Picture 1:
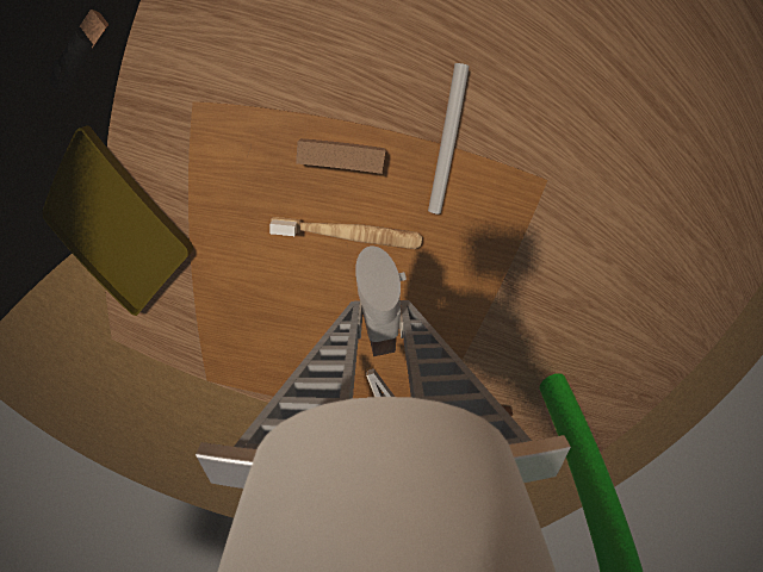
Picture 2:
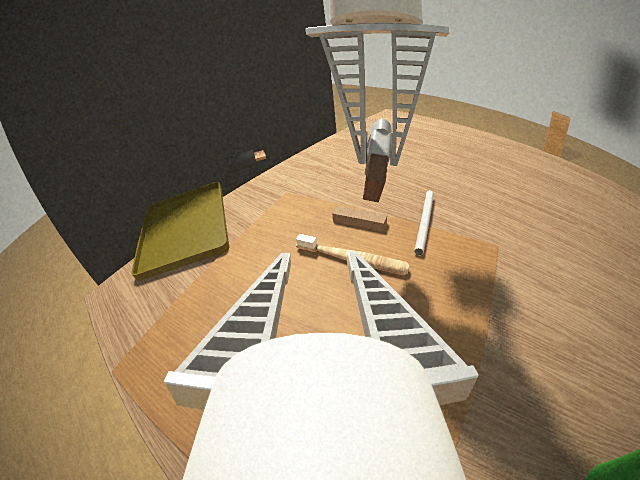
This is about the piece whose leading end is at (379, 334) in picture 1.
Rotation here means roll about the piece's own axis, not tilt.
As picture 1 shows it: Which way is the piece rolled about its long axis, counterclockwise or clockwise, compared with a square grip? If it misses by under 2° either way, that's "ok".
Counterclockwise
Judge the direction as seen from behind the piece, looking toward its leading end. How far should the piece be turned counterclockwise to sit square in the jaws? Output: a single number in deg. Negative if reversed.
-11
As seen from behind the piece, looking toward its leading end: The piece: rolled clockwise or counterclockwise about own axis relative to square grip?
Counterclockwise
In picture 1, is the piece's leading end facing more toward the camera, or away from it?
Away
